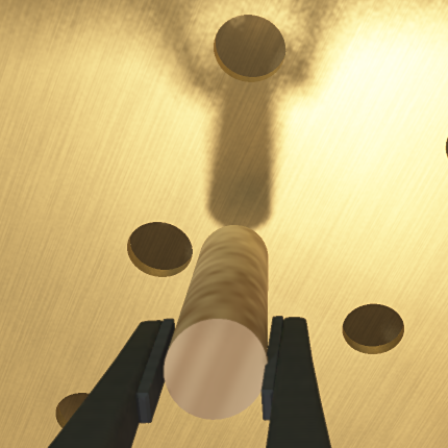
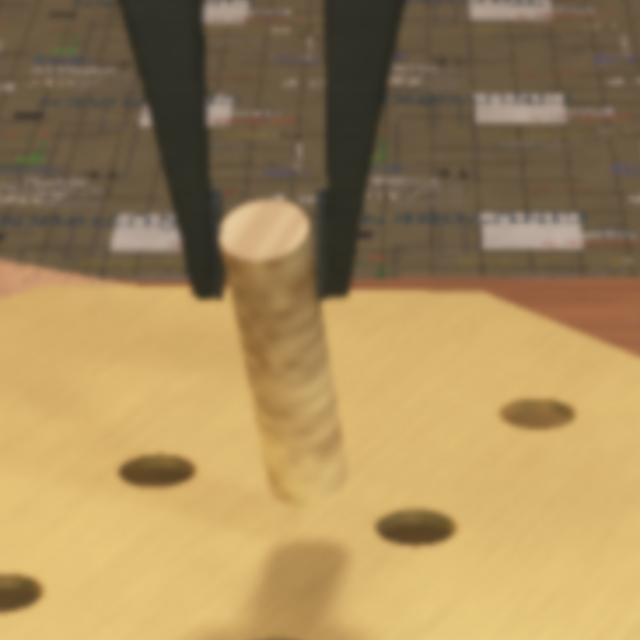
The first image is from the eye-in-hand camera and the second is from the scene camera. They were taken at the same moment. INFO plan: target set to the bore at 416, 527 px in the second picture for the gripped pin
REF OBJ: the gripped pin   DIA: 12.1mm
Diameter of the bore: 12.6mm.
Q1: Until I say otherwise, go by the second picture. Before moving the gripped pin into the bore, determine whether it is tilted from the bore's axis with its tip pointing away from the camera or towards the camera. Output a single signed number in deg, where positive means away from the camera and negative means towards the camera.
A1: +19
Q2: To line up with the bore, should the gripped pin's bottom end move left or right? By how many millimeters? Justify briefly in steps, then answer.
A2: Tip at (308, 477), bore at (416, 527)
Gap along the axis ≈ 11.0 mm
Pushed straight in, it lands at (309, 543)
Its miss has a component of 106.8 px left
Scale that way ≈ 6.63 px/mm
Offset = 106.8 / 6.63 = 16.1 mm
So: Right, 16.1 mm
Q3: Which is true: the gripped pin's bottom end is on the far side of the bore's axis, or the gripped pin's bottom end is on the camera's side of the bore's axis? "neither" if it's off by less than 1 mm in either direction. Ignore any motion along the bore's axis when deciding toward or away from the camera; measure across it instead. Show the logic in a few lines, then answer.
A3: The second picture: tip at (308, 477), bore at (416, 527)
The first picture: tip at (233, 258), bore at (159, 249)
Let g be the gap along the axis, d the offset away from the second picture's camera, and s the offset to the right in the second picture
s ≈ -16.1 mm
In the second picture it looks 7.4 mm out along the axis: 0.89 g + 0.45 d + 0.01 s = 7.4
In the first picture it looks -2.4 mm out along the axis: 0.59 g + 0.74 d + 0.32 s = -2.4
Solving: g = 11.1 mm, d = -5.1 mm
So: Camera's side
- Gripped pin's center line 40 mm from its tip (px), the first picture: (219, 344)
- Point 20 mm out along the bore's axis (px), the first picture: (134, 318)
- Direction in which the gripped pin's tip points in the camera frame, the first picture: [-0.11, -0.03, 0.99]
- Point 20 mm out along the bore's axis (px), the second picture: (416, 406)
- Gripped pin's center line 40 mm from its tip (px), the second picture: (271, 272)
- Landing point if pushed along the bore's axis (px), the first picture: (241, 224)
